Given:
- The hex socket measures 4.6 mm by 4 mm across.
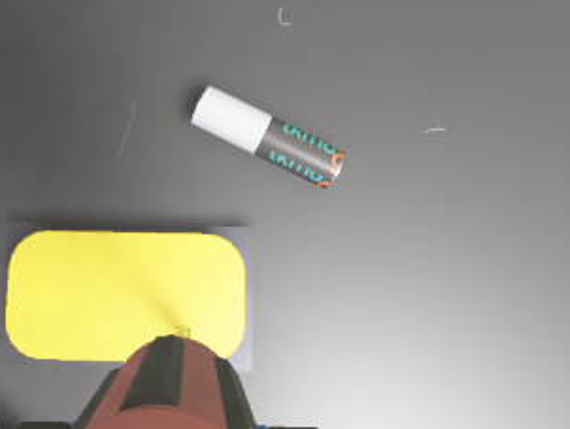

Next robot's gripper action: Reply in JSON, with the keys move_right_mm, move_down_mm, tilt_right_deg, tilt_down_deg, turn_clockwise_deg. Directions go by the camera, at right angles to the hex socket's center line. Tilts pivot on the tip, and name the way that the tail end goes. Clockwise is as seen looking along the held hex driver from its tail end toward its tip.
{"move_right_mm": 0.0, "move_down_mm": 0.1, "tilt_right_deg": 0, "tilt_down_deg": 0, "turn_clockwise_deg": 0}
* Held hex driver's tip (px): (182, 334)
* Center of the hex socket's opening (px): (183, 333)
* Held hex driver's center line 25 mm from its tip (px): (181, 347)
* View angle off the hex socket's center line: 7°
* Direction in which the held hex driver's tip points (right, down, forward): [0.03, 0.19, 0.98]
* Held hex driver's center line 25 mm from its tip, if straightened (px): (181, 346)
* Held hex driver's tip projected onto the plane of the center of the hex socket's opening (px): (182, 333)
